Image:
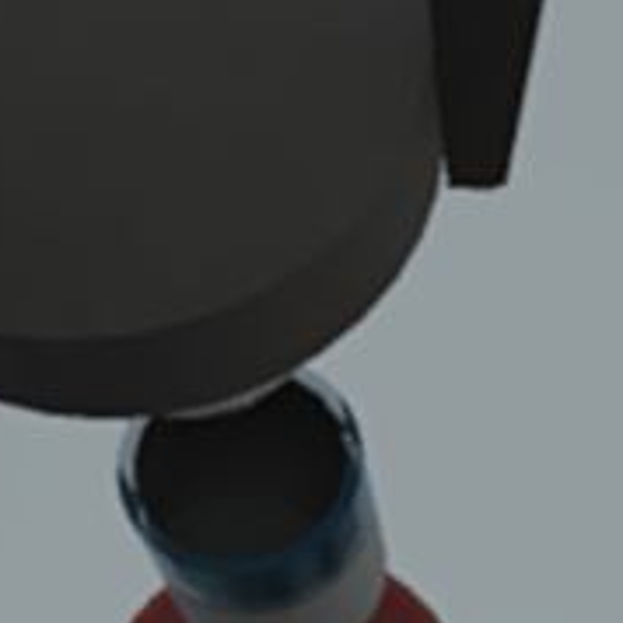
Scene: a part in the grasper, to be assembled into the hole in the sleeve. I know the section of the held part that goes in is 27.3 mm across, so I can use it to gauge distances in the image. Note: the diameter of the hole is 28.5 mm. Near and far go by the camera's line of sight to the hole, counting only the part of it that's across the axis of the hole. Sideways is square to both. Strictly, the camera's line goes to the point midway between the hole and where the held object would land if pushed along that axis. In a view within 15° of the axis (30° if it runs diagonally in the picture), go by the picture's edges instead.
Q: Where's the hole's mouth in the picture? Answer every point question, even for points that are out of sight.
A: (239, 461)
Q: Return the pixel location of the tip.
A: (205, 333)
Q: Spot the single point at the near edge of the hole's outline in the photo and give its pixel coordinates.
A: (274, 553)
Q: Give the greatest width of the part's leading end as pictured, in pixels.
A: 191 px
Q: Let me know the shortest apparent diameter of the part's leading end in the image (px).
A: 162 px
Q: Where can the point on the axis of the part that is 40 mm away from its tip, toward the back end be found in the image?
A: (114, 86)
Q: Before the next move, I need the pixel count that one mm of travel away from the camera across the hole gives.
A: 6.7
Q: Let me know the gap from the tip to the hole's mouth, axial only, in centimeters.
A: 2.99 cm
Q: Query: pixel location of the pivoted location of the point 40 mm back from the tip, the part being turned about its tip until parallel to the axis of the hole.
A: (114, 86)
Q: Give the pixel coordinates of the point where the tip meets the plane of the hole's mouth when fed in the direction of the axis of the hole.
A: (251, 458)
